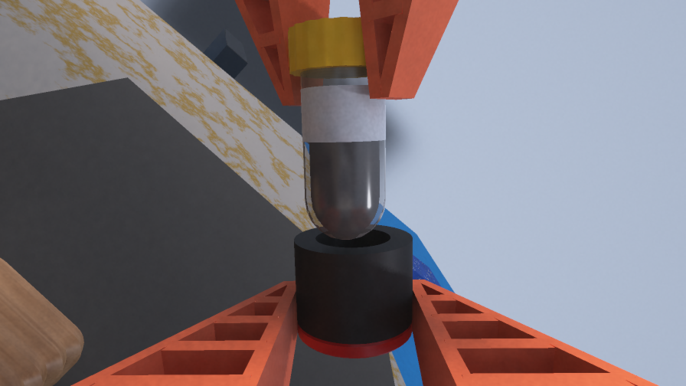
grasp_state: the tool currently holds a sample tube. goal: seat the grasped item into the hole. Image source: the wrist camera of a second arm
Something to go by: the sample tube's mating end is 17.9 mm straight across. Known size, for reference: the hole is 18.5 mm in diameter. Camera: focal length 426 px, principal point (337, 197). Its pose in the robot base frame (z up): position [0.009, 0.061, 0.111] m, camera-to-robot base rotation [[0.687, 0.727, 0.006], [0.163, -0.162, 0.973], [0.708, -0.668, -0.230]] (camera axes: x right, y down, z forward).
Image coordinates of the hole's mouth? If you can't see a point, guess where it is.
(352, 237)
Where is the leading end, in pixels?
(346, 237)
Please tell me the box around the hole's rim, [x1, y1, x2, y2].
[315, 228, 390, 247]
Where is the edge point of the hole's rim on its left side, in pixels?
(315, 237)
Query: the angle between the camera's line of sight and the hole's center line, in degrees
75
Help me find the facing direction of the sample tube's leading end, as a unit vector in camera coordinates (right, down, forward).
[0.02, 0.99, 0.16]
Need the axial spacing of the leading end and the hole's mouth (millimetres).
2.3
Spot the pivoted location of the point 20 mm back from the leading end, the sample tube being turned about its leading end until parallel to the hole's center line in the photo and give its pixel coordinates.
(344, 148)
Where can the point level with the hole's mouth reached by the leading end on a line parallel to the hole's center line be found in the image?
(346, 247)
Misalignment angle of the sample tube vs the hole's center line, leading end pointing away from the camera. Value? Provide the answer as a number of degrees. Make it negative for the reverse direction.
0
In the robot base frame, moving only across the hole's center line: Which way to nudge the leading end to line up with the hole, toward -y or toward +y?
+y
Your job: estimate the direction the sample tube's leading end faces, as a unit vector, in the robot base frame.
[0.73, 0.00, -0.68]
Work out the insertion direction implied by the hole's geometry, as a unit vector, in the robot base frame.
[0.73, 0.00, -0.68]
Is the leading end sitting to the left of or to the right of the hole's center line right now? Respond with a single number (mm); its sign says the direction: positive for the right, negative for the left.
-1.6
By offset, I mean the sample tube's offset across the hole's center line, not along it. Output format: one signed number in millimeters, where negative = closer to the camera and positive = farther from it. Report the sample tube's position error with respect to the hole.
-9.0
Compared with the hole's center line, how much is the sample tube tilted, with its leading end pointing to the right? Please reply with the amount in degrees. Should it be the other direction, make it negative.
0
